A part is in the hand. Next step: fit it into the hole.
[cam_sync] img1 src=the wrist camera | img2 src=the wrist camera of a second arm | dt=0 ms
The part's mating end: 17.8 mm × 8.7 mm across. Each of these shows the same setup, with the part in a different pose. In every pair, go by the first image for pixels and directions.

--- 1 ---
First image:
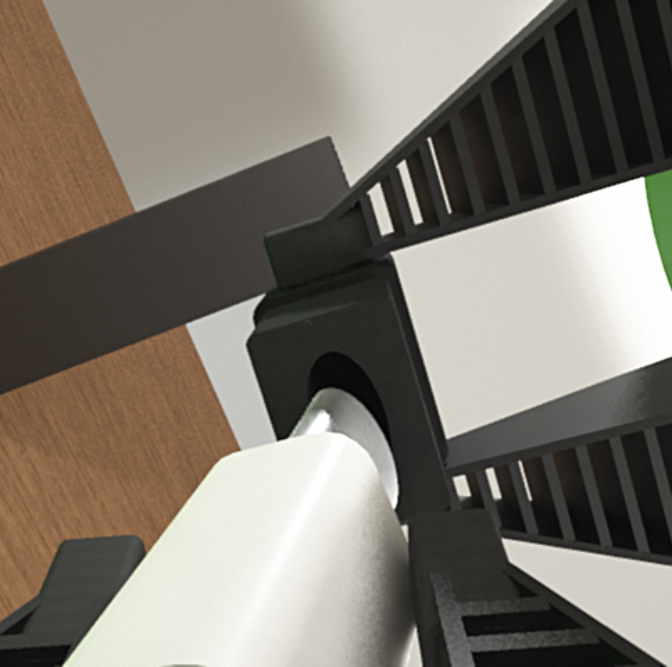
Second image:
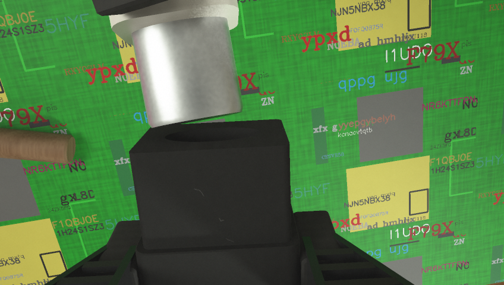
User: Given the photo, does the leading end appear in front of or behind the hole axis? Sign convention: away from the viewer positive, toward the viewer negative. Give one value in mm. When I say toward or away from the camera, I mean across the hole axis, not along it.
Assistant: +3
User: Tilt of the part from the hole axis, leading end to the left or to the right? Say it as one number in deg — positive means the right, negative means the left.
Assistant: +12
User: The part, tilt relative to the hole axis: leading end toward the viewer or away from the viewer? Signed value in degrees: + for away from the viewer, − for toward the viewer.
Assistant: -12
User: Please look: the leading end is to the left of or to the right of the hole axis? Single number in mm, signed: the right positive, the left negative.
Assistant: +1
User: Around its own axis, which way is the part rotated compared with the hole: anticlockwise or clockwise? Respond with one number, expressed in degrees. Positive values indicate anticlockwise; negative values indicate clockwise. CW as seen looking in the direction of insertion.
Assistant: +4
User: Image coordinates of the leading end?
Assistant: (355, 452)
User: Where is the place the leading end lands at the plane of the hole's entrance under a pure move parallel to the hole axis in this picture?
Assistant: (355, 444)
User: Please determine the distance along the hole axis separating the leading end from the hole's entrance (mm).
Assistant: 3 mm

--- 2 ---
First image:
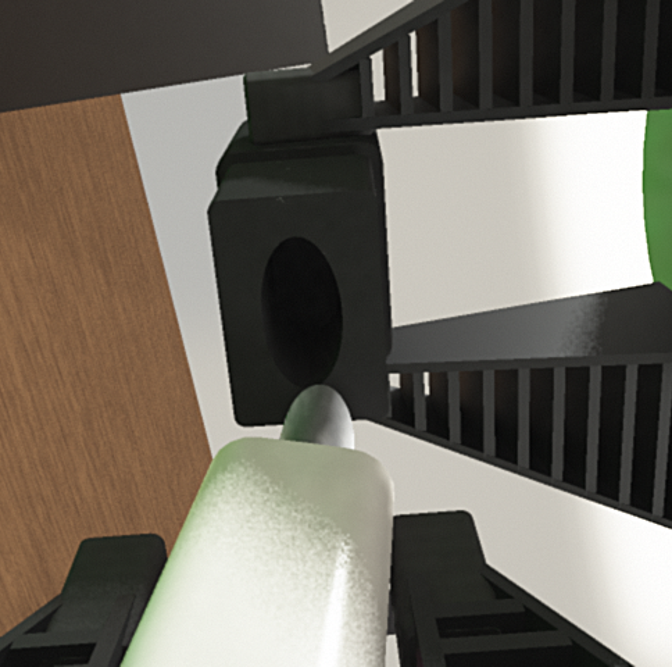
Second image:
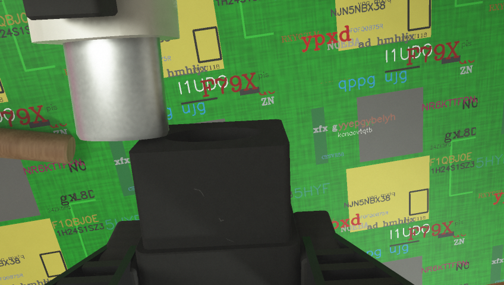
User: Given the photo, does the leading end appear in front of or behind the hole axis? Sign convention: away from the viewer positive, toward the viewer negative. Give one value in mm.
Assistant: +16
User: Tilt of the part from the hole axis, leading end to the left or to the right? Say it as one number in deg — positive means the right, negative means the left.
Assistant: +5
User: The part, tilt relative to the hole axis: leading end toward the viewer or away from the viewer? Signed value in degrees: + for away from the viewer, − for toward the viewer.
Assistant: -1
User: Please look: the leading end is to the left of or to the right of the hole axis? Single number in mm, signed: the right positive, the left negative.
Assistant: +3
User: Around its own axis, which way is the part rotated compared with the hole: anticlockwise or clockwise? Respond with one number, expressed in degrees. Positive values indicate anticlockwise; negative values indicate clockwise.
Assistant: -9
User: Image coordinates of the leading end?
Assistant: (317, 449)
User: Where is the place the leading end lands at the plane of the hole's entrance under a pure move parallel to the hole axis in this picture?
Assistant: (317, 446)
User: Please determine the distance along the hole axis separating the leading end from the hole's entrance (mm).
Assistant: 1 mm

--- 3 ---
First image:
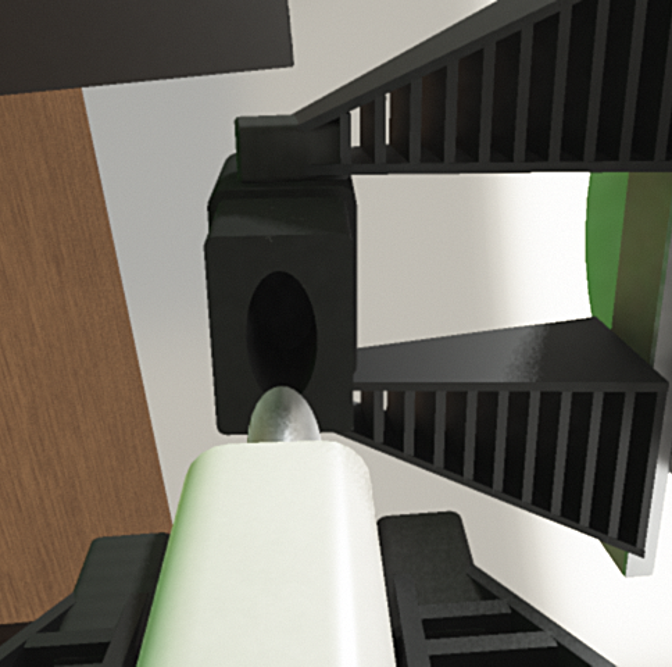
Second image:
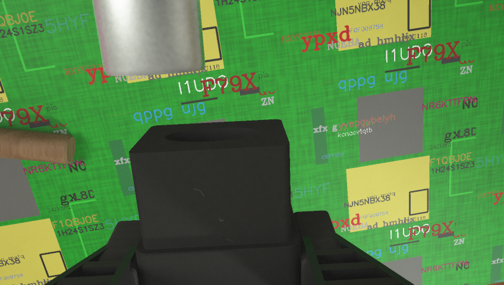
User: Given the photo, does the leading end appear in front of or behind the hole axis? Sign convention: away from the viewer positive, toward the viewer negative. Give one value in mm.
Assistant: +9
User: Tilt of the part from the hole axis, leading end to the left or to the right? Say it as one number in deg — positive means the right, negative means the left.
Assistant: 0
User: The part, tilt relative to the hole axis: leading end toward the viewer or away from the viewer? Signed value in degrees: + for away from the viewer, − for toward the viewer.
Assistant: 0
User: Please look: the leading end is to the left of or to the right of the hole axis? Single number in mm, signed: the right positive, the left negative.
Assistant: +1
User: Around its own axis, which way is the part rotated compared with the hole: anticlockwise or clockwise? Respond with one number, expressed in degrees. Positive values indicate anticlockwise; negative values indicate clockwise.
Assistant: +1
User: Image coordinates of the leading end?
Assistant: (285, 451)
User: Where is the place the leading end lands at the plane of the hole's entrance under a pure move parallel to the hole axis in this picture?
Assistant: (287, 404)
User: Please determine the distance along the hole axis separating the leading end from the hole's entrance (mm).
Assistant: 12 mm
